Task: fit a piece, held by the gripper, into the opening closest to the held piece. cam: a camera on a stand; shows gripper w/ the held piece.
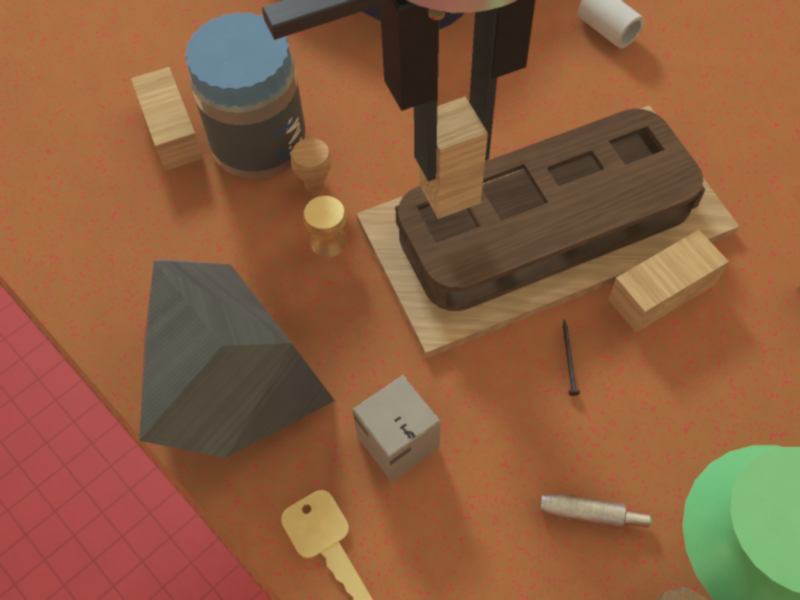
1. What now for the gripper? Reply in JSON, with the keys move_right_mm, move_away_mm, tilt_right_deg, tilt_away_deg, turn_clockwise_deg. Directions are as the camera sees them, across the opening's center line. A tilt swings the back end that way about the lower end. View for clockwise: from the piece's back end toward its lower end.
{"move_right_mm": -0.1, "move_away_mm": 0.3, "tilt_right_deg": 0, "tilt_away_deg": 0, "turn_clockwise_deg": 0}
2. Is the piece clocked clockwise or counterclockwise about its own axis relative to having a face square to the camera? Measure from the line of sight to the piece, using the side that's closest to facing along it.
Counterclockwise
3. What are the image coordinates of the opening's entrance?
(448, 216)
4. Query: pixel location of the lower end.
(449, 193)
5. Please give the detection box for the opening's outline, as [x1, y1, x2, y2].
[417, 190, 479, 242]
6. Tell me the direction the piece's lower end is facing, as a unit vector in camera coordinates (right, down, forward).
[0.02, 0.48, 0.88]
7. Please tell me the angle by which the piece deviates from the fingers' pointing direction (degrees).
0°
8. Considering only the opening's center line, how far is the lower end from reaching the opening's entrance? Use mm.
18 mm
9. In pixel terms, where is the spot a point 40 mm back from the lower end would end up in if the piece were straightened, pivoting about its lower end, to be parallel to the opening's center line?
(452, 133)
